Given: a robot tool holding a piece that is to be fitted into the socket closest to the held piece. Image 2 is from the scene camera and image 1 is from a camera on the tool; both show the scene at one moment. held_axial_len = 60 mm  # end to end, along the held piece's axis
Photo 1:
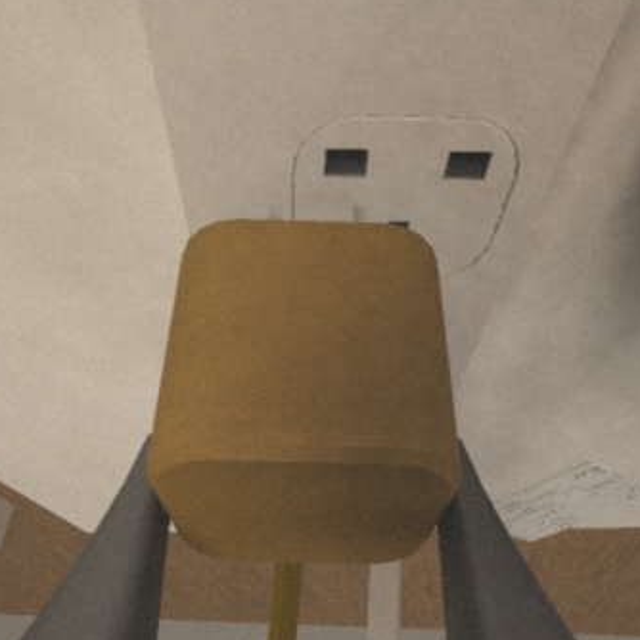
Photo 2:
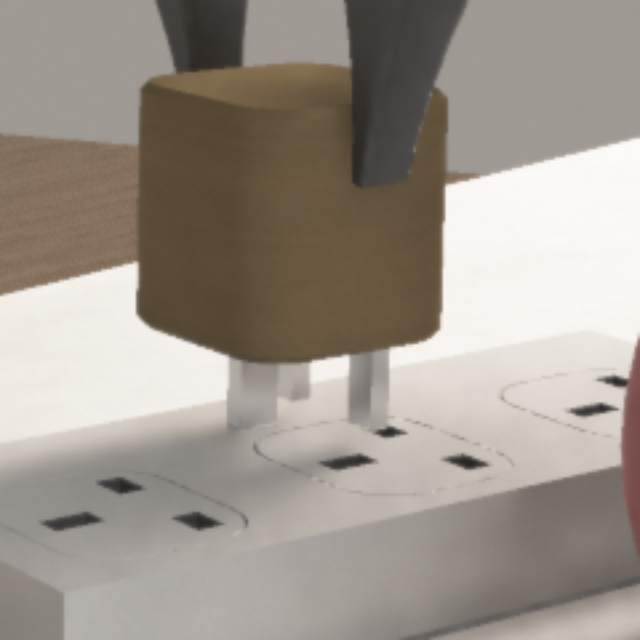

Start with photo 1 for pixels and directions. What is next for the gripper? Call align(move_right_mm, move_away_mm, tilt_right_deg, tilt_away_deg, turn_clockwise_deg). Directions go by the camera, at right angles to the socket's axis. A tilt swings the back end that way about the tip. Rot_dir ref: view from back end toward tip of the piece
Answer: align(17.8, -5.9, 0, 1, 0)
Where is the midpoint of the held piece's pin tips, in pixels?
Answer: [310, 252]
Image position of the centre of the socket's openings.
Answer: [398, 209]
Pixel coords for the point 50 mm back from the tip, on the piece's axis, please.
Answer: [304, 468]
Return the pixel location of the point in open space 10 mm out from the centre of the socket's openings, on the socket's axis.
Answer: [401, 246]
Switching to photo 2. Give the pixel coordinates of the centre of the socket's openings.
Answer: [382, 454]
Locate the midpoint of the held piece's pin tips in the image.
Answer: [285, 419]
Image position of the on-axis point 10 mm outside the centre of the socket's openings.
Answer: [383, 398]
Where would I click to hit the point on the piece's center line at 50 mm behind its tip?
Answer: [292, 139]
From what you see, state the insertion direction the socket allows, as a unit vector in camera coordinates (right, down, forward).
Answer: [-0.01, 0.99, 0.16]
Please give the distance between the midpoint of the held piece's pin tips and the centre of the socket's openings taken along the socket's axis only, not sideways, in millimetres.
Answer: 3.3 mm
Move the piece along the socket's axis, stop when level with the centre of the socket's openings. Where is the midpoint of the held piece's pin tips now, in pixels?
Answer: [285, 438]
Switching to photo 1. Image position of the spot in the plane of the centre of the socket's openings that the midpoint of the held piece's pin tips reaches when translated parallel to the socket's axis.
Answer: [310, 240]
